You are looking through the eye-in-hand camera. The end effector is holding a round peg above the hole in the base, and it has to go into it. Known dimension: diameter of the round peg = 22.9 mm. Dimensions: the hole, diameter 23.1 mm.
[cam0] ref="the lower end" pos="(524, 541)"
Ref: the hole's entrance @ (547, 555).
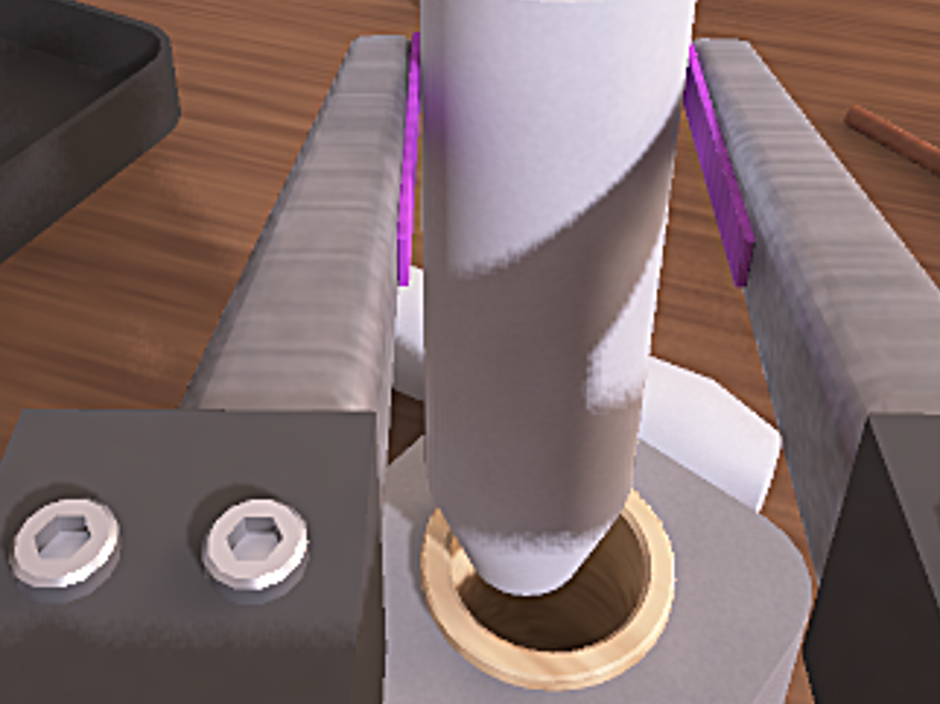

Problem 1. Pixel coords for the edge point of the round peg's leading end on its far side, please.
(527, 493)
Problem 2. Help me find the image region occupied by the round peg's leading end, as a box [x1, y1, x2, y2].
[465, 493, 582, 595]
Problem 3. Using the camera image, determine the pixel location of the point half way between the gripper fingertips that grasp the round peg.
(550, 54)
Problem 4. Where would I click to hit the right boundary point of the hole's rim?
(645, 565)
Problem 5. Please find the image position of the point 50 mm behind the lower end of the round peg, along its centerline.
(543, 207)
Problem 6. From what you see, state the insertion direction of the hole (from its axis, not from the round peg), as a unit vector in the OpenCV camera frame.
[-0.01, 0.85, 0.53]
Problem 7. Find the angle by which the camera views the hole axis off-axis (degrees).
35.5°
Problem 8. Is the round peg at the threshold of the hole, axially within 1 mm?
no
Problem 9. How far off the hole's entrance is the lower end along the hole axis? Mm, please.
2.7 mm
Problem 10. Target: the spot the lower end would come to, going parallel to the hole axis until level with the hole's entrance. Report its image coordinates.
(523, 556)
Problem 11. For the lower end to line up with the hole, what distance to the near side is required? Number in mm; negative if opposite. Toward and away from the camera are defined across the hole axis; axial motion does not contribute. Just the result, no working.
-0.4
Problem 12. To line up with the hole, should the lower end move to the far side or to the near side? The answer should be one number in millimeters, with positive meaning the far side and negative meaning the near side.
0.4
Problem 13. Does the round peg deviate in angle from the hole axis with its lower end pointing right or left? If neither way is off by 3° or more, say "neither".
neither
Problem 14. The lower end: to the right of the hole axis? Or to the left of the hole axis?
left
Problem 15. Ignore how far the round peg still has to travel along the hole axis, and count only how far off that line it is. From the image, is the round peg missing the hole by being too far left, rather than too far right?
Yes
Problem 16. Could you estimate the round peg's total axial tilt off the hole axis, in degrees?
0.0°
